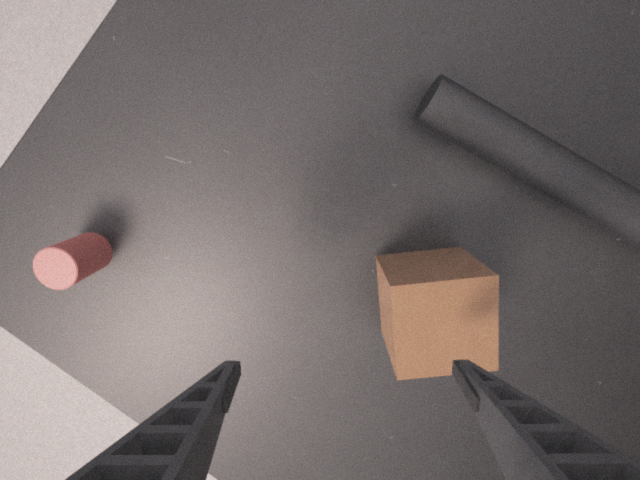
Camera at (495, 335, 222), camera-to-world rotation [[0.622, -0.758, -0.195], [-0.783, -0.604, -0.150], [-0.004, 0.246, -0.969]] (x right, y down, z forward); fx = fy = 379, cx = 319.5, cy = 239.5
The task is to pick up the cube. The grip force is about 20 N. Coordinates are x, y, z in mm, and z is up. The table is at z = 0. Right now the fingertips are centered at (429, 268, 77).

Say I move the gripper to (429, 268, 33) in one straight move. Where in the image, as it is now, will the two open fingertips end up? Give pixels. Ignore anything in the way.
(257, 321) and (424, 320)

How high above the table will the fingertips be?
33 mm

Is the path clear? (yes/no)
no
